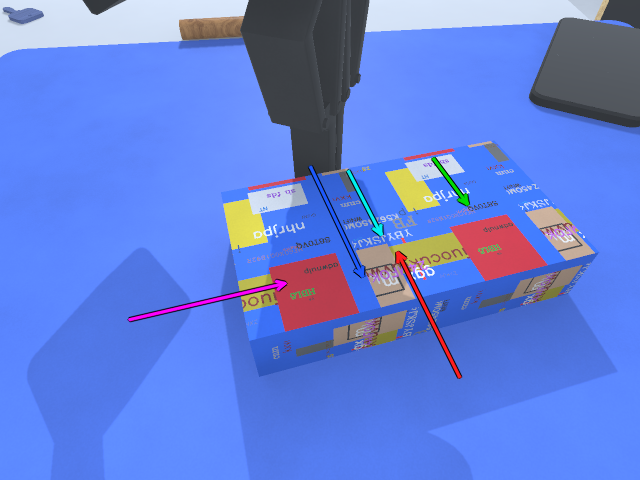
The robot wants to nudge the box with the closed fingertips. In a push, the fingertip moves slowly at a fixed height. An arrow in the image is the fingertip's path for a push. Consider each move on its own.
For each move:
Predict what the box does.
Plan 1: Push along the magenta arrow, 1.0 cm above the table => It slides along with almost no turn.
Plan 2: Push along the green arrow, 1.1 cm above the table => It slides, and turns clockwise by about 20° (seen from above).
